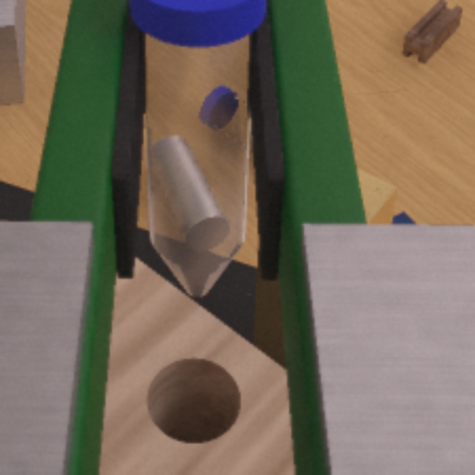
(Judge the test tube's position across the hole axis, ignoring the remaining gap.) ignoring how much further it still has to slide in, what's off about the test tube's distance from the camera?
it's too close
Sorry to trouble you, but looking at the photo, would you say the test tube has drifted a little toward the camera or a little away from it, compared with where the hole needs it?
toward
